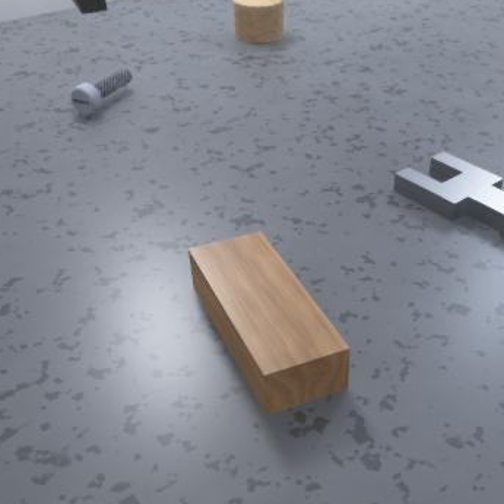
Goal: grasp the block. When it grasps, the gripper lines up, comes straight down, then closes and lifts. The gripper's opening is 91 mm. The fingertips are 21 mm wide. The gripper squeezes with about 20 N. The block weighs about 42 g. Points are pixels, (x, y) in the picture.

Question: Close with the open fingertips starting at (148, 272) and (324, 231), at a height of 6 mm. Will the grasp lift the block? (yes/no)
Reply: no
